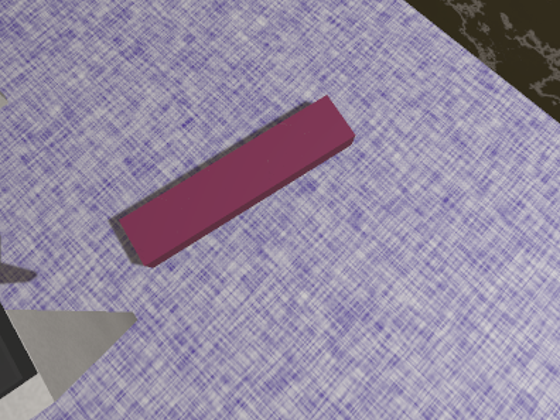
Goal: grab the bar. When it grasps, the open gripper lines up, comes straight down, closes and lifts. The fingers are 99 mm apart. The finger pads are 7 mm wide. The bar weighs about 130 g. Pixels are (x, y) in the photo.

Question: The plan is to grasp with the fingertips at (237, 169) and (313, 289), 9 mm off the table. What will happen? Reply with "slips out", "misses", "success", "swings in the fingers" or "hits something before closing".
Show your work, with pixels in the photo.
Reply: Way in: a finger hits the bar at (232, 166).
Answer: hits something before closing
